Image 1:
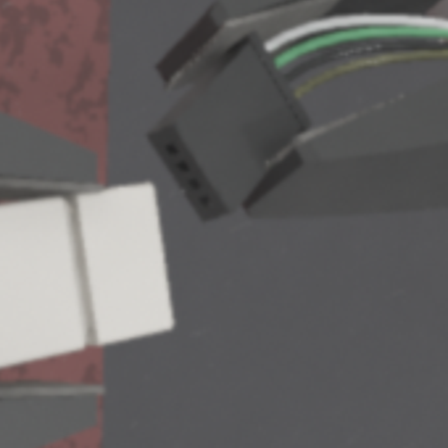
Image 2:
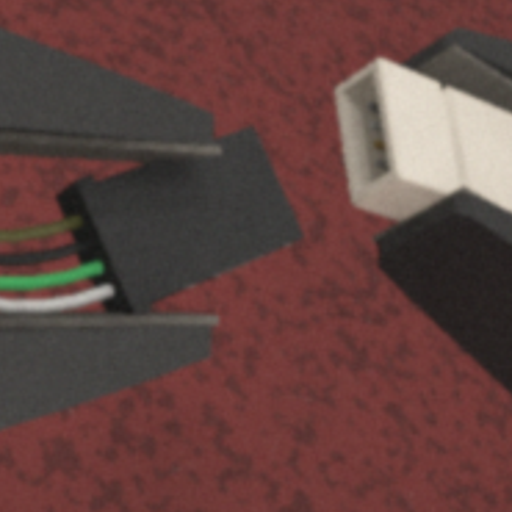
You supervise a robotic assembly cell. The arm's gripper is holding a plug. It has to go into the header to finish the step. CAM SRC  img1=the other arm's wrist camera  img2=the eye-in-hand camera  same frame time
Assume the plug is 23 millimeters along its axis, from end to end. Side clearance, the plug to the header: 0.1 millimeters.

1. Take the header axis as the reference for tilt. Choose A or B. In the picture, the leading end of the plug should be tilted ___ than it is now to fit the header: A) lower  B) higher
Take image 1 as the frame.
B
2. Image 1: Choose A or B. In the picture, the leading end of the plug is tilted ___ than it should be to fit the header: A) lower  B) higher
A
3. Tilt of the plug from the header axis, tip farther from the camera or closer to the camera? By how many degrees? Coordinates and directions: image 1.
16 degrees closer
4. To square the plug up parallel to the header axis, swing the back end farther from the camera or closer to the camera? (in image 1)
closer
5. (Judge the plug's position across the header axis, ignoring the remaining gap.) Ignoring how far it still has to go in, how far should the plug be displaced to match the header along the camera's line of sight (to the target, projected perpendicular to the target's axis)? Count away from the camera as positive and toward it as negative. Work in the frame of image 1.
-4.5 mm
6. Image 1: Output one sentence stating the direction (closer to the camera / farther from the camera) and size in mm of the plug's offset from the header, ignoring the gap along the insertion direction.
The plug is 4.5 mm farther from the camera.
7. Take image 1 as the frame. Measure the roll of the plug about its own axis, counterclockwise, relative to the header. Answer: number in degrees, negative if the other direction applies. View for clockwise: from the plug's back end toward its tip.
-7
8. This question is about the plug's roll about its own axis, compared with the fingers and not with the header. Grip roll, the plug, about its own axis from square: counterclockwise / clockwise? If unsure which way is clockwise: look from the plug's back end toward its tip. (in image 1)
counterclockwise
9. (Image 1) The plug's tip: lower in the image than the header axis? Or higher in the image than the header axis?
higher
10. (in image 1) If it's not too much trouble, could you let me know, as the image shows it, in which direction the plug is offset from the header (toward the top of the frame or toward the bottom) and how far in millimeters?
Toward the top of the frame, 8.3 mm
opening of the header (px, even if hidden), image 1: x=144, y=257
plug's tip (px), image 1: x=188, y=175
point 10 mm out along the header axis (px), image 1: x=214, y=244
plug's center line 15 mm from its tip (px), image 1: x=242, y=112
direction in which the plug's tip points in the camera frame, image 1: [-0.51, 0.60, -0.62]
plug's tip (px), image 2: x=268, y=187
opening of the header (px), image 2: x=364, y=130
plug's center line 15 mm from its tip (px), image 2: x=156, y=231
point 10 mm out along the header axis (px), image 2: x=299, y=105
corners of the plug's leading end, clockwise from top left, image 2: x=232, y=140, x=255, y=124, x=306, y=236, x=282, y=248
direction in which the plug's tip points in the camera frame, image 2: [0.80, -0.31, 0.52]
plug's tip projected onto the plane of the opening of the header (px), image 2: x=345, y=211
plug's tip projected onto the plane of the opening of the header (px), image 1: x=109, y=186
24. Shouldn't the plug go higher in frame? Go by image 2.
Yes
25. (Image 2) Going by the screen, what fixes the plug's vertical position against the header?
Bring it higher
